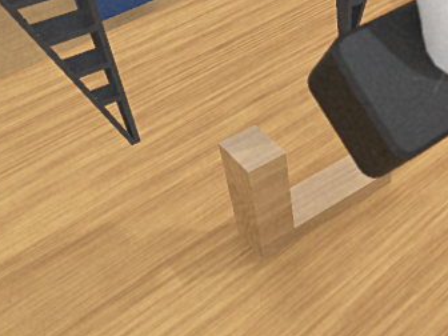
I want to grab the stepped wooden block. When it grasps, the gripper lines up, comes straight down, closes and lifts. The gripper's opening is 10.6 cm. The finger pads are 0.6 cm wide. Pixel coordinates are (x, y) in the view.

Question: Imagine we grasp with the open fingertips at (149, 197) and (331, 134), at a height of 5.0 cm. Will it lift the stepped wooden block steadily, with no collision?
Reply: Yes
